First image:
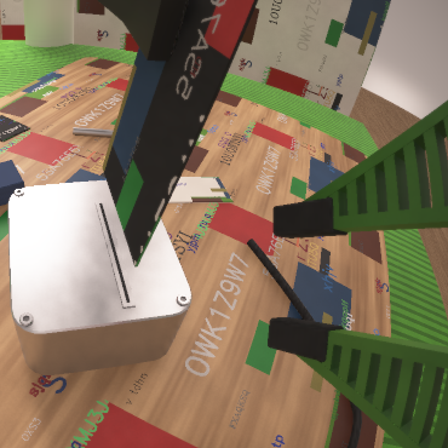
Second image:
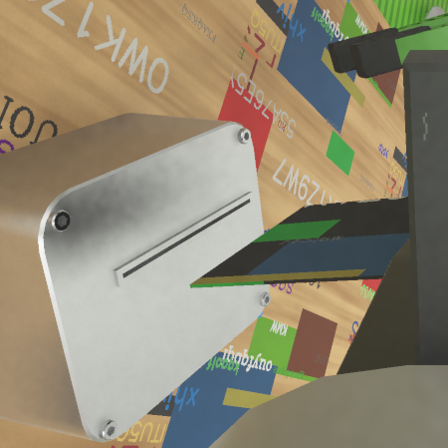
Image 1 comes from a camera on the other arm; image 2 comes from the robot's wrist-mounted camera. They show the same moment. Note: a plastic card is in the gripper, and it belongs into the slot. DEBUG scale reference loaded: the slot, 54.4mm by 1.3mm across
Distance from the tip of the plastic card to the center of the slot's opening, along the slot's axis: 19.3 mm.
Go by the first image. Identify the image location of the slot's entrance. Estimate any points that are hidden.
(113, 246)
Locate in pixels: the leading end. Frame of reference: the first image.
(117, 210)
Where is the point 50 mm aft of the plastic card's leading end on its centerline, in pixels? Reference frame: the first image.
(163, 82)
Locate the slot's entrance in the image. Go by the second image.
(194, 233)
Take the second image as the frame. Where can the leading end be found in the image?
(253, 241)
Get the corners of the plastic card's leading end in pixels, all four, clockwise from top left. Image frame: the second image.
(192, 282), (301, 207), (302, 209), (193, 285)
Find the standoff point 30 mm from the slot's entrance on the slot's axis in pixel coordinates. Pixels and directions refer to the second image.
(288, 246)
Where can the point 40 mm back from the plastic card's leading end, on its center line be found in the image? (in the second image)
(383, 232)
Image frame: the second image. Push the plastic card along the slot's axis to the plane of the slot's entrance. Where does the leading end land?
(194, 233)
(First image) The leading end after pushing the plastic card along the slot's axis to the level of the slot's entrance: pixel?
(113, 246)
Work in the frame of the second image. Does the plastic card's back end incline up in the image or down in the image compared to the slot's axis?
up
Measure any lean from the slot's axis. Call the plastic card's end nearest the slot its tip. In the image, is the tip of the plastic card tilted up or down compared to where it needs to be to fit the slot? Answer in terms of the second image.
down
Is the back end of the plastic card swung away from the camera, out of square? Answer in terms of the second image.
No
